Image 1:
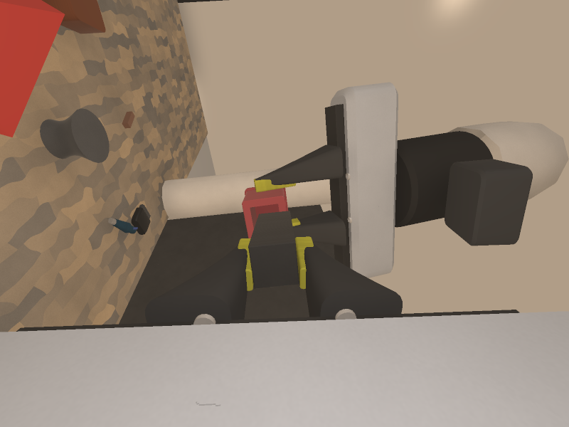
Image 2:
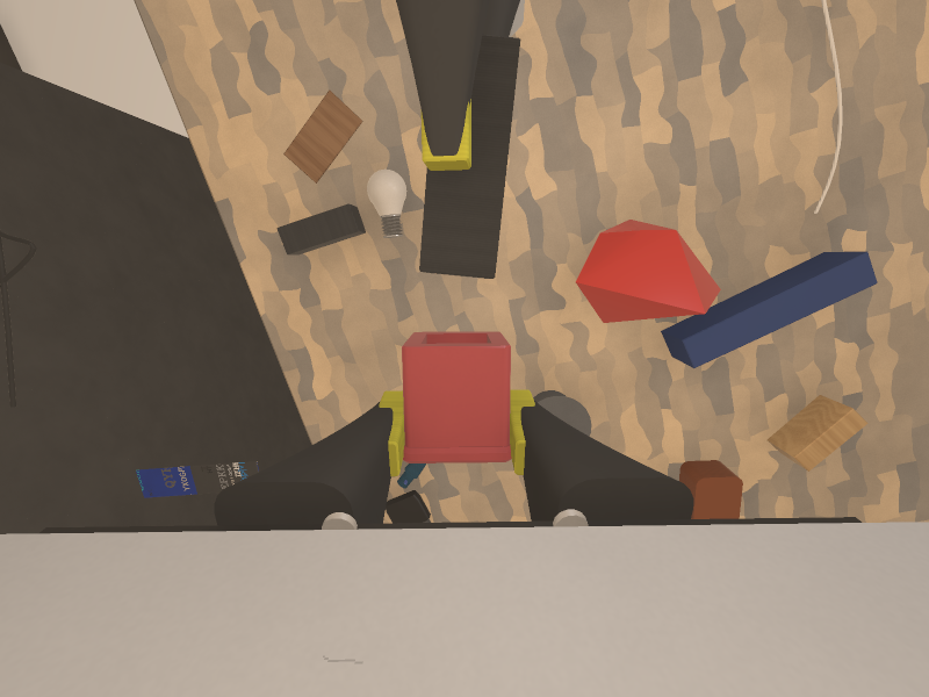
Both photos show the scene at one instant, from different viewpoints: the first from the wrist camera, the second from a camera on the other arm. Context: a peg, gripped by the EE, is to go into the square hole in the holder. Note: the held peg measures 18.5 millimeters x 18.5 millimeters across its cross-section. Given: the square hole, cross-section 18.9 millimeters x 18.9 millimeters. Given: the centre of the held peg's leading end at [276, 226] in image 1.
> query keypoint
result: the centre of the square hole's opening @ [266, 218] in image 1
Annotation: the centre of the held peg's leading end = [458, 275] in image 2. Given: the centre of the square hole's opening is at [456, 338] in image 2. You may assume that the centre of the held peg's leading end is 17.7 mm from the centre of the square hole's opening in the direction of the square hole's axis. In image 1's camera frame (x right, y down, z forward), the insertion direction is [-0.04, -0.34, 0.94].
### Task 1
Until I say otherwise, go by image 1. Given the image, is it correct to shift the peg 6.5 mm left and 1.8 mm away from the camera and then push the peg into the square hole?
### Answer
Not yet. Swing the peg's back end 6 deg away from the camera, pivoting on its tip. Then make that move, and guide it straight in.
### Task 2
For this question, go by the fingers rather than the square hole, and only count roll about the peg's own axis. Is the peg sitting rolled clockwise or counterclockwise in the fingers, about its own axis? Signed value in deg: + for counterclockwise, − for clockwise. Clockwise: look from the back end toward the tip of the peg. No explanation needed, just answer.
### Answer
5
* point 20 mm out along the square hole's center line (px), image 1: [265, 230]
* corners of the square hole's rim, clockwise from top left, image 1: [249, 207], [278, 203], [281, 229], [254, 233]
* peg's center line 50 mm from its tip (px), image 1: [274, 263]
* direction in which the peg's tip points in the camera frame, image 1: [-0.02, -0.24, 0.97]
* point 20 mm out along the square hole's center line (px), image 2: [456, 267]
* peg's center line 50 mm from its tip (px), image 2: [477, 68]
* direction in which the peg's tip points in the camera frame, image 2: [-0.10, 0.98, 0.17]
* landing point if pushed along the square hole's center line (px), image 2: [458, 341]
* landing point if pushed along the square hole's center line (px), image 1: [275, 216]
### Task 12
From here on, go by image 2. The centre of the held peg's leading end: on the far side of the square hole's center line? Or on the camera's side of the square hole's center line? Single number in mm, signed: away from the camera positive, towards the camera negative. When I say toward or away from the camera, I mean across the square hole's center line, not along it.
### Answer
-6.8
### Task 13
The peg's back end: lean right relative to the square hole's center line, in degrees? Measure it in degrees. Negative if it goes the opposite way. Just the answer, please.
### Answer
6
